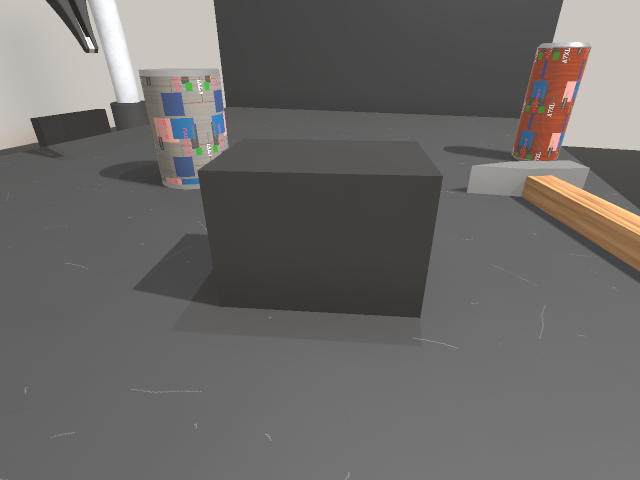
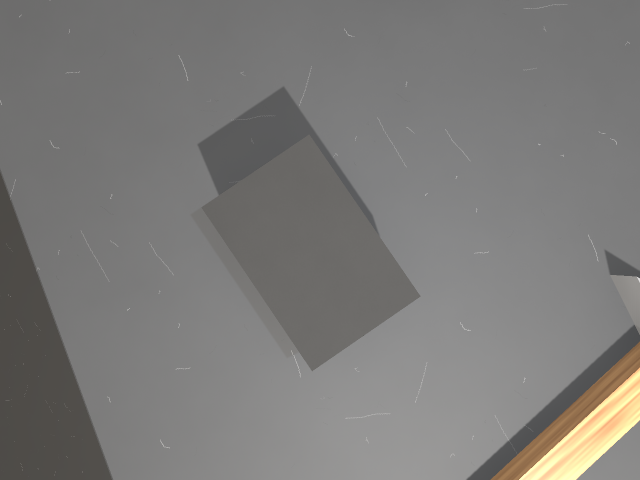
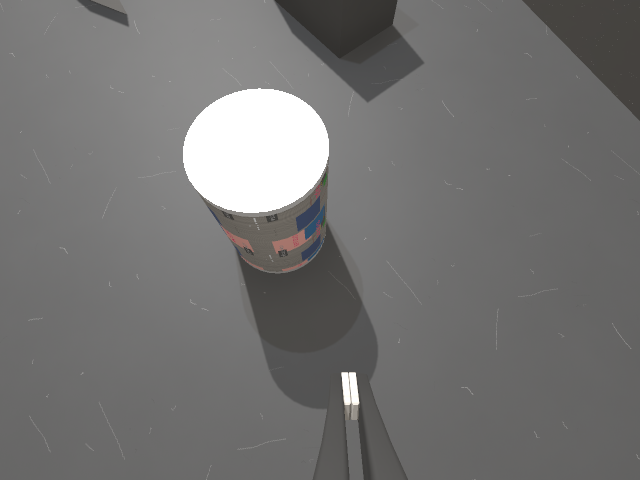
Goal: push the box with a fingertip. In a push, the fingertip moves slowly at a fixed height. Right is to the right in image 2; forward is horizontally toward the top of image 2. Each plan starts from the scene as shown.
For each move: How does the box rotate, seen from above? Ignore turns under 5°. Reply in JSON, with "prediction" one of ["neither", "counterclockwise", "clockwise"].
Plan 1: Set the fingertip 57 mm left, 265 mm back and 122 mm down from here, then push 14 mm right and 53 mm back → {"prediction": "neither"}
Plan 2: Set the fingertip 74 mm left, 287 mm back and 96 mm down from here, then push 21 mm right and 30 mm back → {"prediction": "neither"}
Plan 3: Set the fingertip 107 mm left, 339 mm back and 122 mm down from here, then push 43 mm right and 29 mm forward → {"prediction": "clockwise"}
